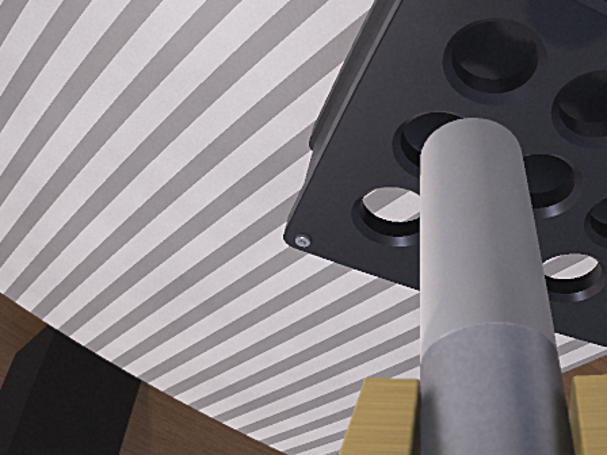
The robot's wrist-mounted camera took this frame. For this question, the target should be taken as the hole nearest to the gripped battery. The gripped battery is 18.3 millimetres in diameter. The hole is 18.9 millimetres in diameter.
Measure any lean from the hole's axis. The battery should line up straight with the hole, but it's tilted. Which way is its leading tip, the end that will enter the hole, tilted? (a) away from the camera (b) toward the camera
a
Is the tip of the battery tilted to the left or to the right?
The tip is tilted to the left.
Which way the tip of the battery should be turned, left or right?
It should be turned to the right.
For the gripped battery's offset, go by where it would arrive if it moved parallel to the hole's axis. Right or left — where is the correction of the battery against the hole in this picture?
Right
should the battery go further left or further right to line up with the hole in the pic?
further right
